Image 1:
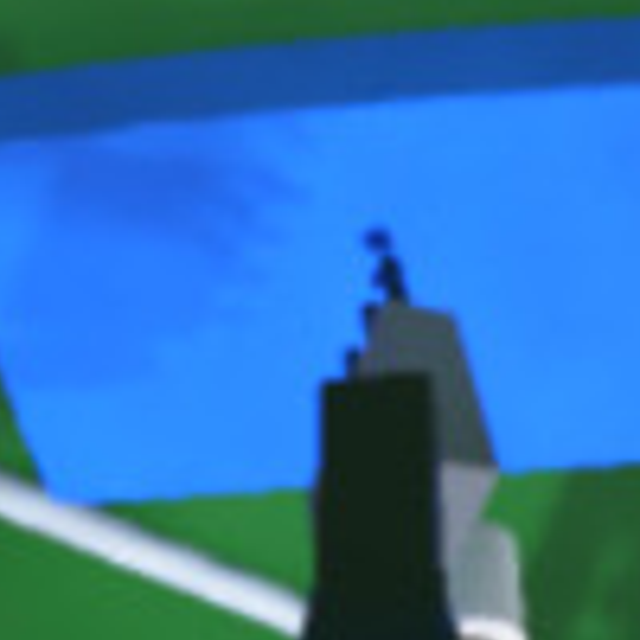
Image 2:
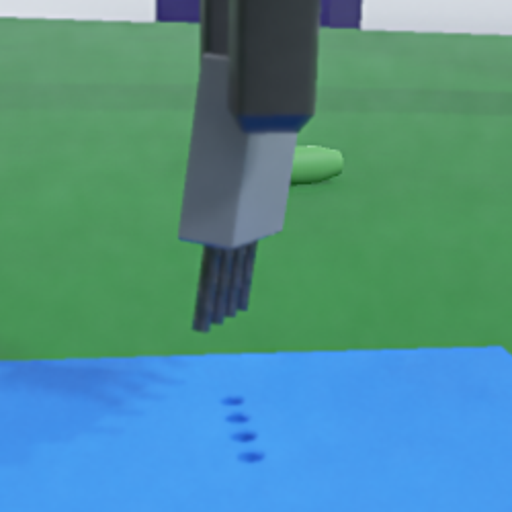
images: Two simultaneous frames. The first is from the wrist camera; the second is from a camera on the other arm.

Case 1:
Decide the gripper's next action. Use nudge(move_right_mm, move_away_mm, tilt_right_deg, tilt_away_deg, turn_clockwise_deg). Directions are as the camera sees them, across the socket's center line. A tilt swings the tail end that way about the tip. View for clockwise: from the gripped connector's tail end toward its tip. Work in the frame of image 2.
nudge(2.4, -6.3, -7, -7, -25)
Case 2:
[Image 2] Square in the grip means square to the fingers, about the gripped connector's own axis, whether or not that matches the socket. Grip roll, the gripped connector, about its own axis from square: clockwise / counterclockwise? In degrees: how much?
Clockwise, 25 degrees
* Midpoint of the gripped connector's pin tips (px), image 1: (361, 333)
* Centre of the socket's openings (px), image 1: (384, 301)
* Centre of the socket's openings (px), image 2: (239, 426)
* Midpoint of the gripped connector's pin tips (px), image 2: (221, 318)
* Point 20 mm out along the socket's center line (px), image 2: (243, 256)
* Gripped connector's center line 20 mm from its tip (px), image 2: (246, 144)
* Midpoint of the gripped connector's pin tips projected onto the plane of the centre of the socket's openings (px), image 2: (219, 403)
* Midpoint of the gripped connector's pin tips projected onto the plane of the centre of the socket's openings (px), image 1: (361, 251)
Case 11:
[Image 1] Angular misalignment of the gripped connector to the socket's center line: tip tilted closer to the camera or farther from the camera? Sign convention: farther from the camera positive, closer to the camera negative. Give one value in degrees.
7
